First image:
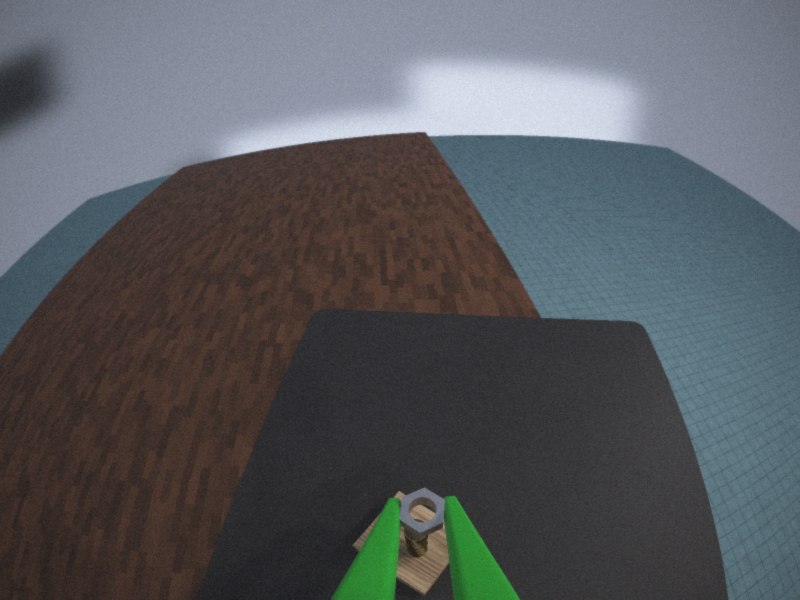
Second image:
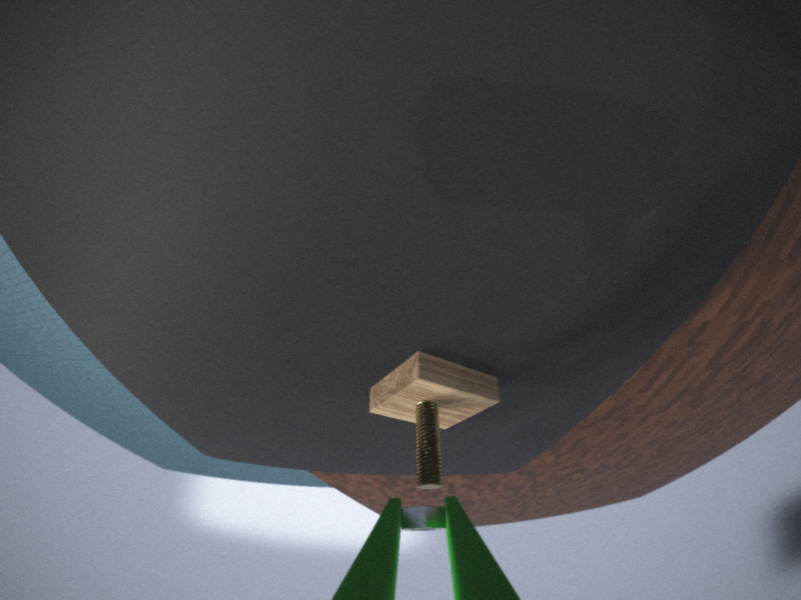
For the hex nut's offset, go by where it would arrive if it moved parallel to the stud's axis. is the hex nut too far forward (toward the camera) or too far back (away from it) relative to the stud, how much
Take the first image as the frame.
too far back, 4 mm

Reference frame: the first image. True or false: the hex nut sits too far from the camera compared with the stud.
True

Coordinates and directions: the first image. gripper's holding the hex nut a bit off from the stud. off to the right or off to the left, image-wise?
to the right

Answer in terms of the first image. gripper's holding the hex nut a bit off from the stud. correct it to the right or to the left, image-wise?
to the left

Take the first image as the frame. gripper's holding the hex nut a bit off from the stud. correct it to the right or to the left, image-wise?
to the left
